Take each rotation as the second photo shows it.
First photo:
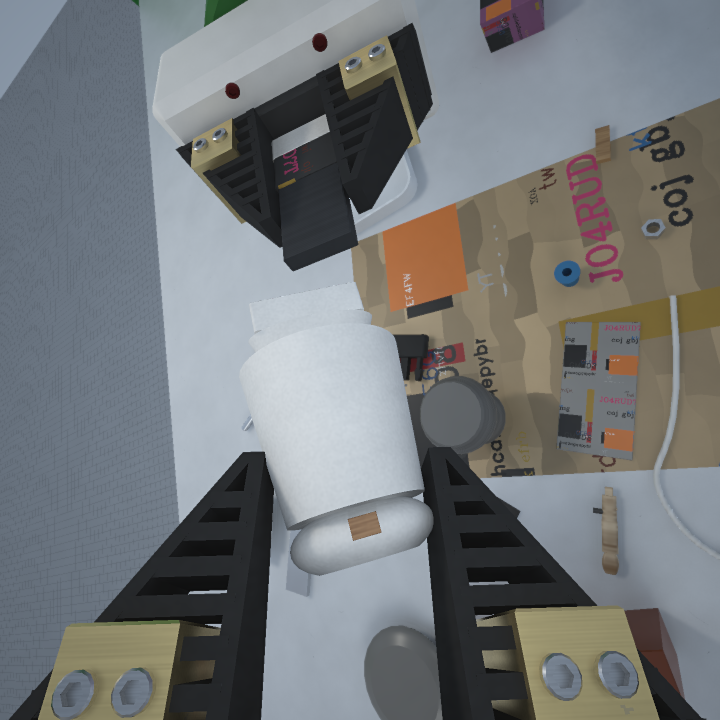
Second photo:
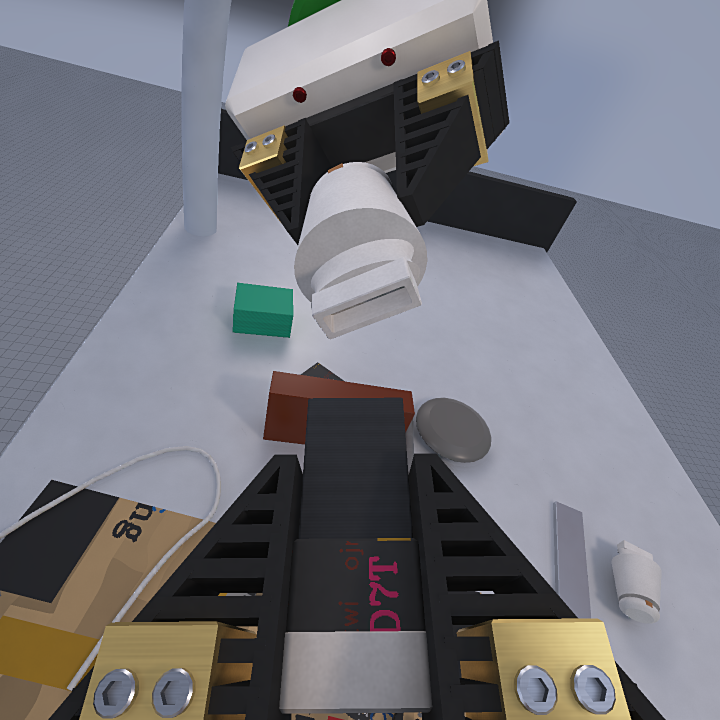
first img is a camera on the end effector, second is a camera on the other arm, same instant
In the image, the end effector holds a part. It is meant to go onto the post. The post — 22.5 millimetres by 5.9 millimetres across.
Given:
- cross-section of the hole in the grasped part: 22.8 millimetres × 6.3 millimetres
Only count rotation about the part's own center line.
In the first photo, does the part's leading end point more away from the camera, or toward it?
away
